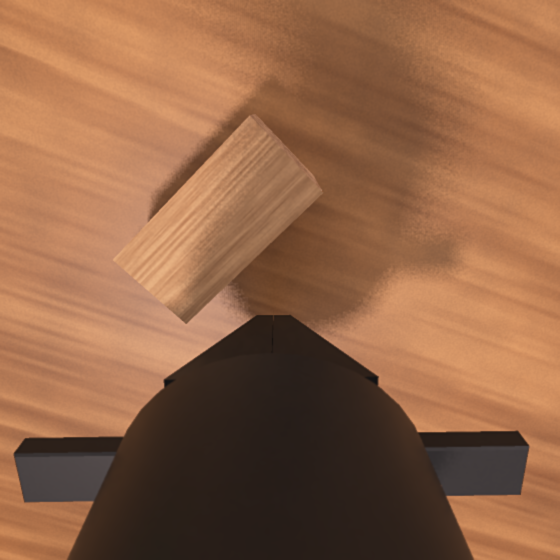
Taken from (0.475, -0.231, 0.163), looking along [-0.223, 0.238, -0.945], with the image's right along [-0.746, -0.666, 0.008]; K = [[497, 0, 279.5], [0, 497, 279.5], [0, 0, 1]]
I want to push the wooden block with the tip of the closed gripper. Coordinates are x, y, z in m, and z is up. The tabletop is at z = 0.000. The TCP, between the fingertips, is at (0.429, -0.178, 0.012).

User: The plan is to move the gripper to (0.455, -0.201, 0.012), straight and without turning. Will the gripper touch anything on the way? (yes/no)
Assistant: yes

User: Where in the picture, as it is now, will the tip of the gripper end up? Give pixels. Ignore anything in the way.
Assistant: (261, 230)
